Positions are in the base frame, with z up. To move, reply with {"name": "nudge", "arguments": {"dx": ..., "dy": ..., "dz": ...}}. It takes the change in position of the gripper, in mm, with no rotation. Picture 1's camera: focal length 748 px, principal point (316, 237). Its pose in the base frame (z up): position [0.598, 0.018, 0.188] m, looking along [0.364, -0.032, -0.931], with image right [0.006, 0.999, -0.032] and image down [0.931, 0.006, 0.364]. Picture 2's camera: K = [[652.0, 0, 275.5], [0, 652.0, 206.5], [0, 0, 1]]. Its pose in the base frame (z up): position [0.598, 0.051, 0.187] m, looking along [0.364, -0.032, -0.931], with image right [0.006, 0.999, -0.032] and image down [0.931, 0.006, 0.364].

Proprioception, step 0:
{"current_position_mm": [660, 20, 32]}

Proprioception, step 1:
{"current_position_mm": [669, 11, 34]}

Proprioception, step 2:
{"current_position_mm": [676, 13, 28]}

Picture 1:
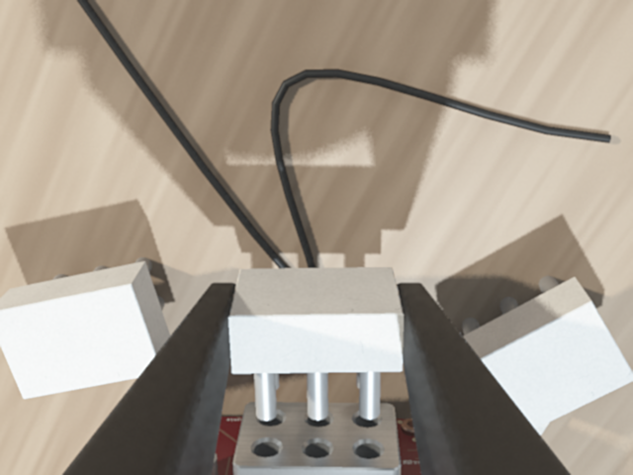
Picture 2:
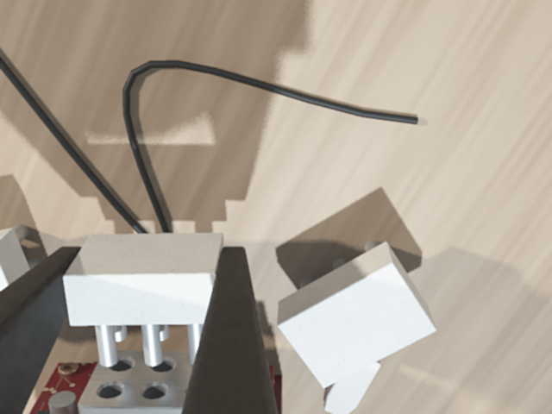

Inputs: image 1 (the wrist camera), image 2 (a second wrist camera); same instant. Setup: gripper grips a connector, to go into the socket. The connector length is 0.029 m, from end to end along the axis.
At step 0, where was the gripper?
[660, 20, 32]
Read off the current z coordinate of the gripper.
28
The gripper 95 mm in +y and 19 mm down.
{"name": "nudge", "arguments": {"dx": 0, "dy": 95, "dz": -19}}
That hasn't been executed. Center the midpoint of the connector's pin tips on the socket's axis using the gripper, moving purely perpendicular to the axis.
{"name": "nudge", "arguments": {"dx": 0, "dy": 0, "dz": 1}}
